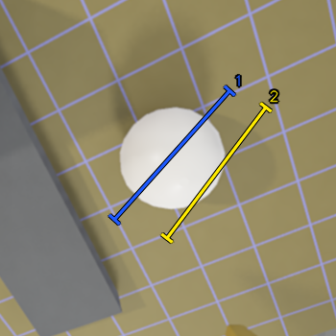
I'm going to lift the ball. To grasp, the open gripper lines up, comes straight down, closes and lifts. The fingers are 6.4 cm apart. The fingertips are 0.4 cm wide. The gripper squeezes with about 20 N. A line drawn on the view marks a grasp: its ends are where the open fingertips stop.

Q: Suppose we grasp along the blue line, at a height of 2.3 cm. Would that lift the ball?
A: Yes
